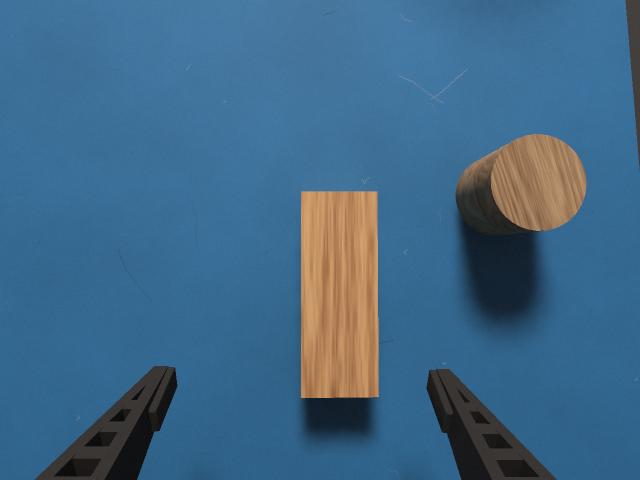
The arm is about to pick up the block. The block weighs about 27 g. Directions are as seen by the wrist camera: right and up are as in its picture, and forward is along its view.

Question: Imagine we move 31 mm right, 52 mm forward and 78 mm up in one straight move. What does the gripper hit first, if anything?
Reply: The cylinder

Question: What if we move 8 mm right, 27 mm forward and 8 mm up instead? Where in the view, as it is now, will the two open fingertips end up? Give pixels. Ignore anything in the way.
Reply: (221, 332) and (429, 335)

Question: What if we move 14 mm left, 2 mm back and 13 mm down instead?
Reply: (127, 419) and (382, 420)
